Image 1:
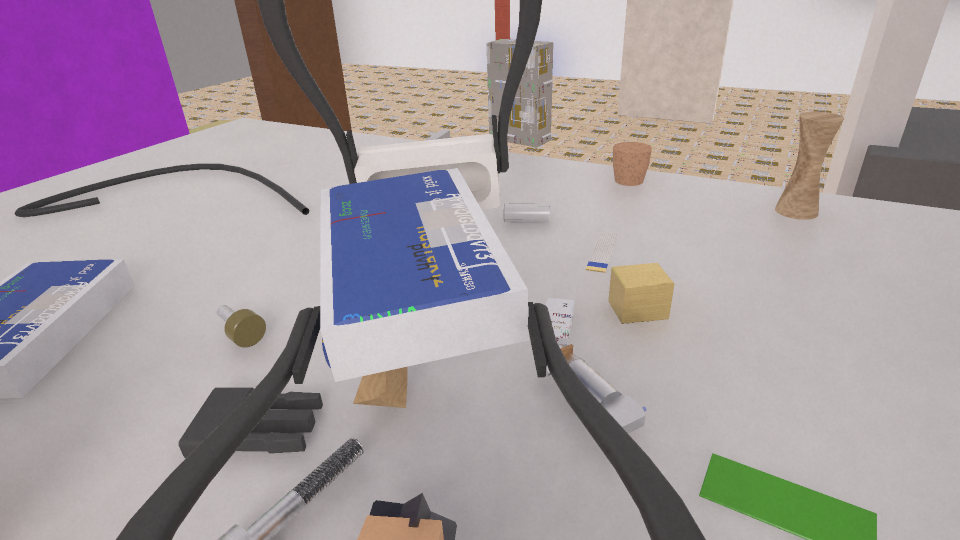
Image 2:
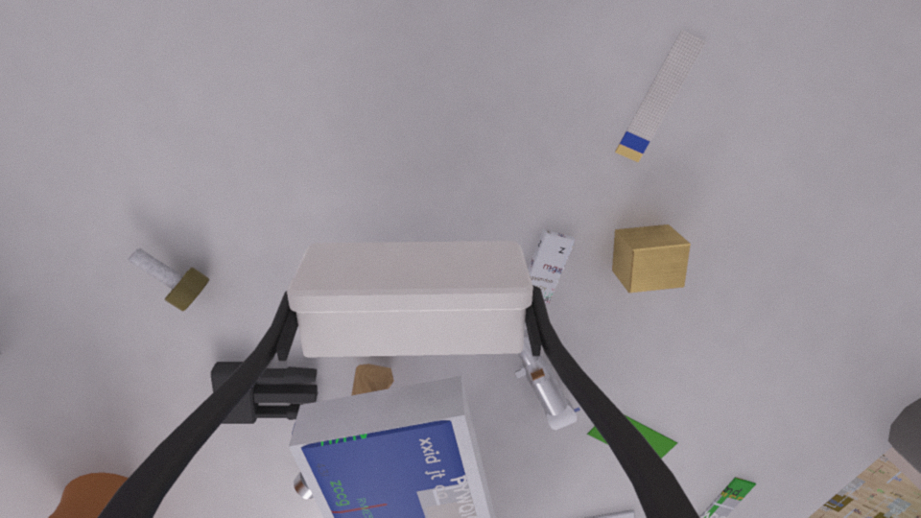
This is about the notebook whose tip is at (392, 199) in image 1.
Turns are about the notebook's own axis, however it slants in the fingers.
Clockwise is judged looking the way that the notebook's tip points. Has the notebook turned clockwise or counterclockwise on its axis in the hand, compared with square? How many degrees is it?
5 degrees counterclockwise
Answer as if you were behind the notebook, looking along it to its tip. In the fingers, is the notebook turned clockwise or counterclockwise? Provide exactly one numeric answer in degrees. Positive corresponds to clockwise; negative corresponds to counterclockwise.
-5
